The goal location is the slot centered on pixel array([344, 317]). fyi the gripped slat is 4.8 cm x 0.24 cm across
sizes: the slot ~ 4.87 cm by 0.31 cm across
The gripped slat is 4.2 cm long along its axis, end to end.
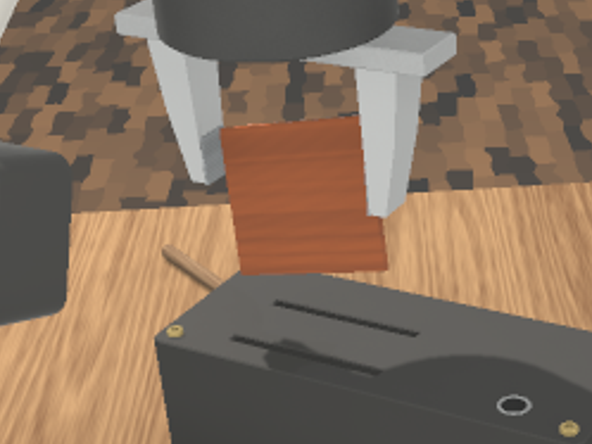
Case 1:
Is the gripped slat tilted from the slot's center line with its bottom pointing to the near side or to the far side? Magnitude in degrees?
near side, 18°

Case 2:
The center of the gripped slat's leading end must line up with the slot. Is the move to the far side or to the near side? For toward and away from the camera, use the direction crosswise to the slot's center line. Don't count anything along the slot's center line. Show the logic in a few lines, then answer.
Bottom at x=313, y=272, slot at x=344, y=317
Gap along the axis ≈ 23.3 mm
Pushed straight in, it lands at x=320, y=344
Its miss has a component of 24.7 px to the near side
Scale that way ≈ 1.72 px/mm
Offset = 24.7 / 1.72 = 14.4 mm
Answer: far side

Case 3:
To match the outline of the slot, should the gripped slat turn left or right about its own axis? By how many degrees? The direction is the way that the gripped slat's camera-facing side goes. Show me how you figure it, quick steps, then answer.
Across its bottom, its midline runs from x=243, y=274 to x=386, y=270
Matched to the slot, that would run from x=243, y=274 to x=386, y=270
So it's rolled about 0°
Answer: 0°

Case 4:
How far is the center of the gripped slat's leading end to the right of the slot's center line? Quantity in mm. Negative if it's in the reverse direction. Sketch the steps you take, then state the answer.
Bottom at x=313, y=272, slot at x=344, y=317
Gap along the axis ≈ 23.3 mm
Pushed straight in, it lands at x=320, y=344
Its miss has a component of 26.7 px left
Scale that way ≈ 3.45 px/mm
Offset = 26.7 / 3.45 = 7.7 mm
Answer: -7.7

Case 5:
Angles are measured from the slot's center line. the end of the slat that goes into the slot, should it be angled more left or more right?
left

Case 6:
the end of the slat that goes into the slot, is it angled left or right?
right
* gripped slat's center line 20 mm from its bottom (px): x=302, y=201
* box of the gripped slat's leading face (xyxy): [241, 269, 389, 275]
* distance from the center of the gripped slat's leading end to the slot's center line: 16.3 mm
